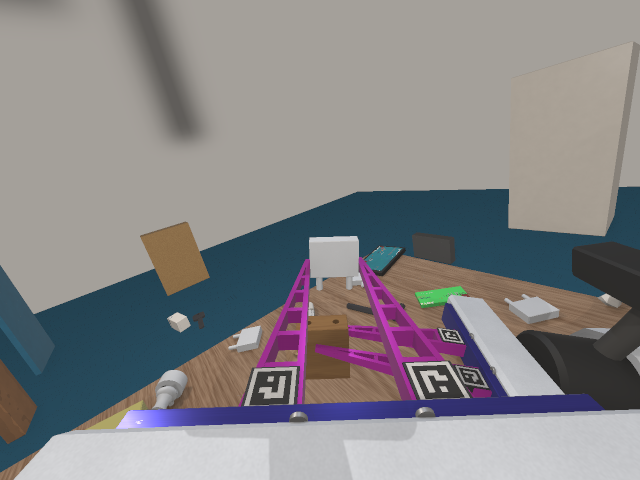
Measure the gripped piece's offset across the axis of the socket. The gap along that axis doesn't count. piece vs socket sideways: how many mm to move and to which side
10.9 mm, left

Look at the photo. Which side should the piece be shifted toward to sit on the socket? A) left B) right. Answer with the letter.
A

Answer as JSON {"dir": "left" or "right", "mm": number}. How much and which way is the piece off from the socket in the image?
{"dir": "right", "mm": 10.9}

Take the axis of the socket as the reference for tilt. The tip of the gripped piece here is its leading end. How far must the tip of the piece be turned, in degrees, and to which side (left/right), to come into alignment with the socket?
1.8 degrees, right

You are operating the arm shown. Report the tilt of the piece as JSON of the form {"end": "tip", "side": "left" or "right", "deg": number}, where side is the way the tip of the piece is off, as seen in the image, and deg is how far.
{"end": "tip", "side": "left", "deg": 1.8}
